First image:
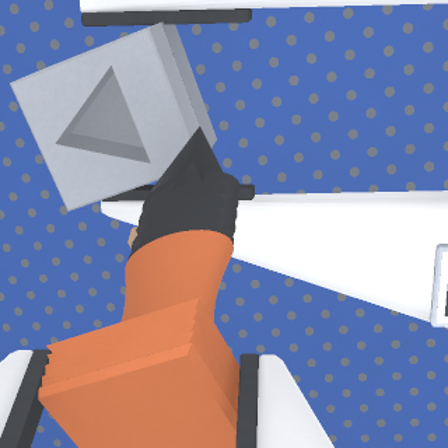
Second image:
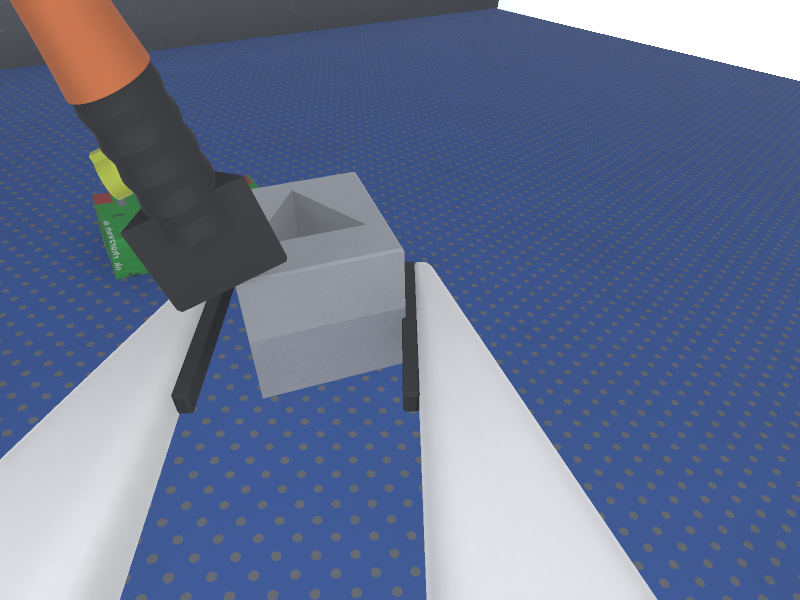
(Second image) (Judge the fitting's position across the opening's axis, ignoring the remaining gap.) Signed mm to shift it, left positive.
-11.8 mm
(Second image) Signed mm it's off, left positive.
11.8 mm
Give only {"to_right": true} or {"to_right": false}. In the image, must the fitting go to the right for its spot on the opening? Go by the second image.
{"to_right": true}
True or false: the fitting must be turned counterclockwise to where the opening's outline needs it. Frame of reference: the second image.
False
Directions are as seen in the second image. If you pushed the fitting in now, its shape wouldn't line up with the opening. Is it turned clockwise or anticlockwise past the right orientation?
It's turned anticlockwise past it.
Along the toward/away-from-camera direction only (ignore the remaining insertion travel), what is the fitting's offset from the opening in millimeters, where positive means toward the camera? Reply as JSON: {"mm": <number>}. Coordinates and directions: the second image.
{"mm": 14.2}
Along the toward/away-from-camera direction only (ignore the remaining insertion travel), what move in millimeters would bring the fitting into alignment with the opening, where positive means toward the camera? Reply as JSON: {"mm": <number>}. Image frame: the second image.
{"mm": -14.2}
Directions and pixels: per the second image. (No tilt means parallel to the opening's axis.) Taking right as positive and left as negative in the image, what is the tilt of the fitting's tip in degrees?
16°
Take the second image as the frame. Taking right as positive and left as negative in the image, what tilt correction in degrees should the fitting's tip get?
-16°
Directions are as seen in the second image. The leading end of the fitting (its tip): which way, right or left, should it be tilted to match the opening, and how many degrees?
Left, 16°
